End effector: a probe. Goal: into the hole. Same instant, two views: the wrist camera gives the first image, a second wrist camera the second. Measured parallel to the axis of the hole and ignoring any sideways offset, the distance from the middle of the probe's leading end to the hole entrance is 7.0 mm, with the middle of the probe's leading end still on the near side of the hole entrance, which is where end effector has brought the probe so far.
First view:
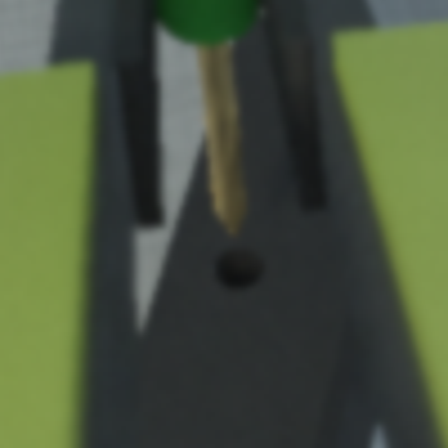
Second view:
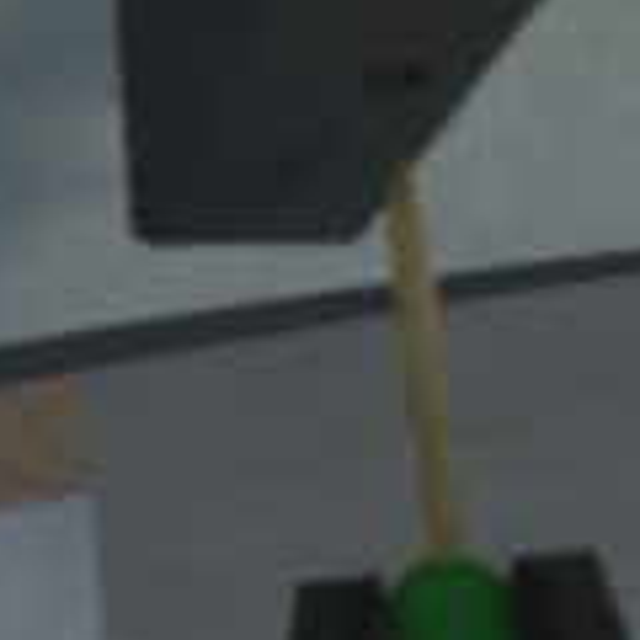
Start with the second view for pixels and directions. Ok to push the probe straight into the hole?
Yes. It's lined up and straight, so push it straight in.
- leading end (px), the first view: [234, 236]
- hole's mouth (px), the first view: [238, 268]
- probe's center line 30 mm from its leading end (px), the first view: [212, 46]
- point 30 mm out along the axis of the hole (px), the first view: [217, 87]
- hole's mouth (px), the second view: [391, 80]
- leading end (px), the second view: [399, 156]
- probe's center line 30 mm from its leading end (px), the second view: [440, 524]
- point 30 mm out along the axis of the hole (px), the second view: [430, 437]
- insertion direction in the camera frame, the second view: [-0.12, -0.99, 0.06]
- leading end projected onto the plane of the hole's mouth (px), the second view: [391, 76]
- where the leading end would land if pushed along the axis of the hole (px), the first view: [239, 274]
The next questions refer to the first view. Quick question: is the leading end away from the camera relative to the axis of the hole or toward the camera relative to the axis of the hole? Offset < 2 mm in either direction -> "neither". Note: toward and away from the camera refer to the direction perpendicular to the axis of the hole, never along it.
neither
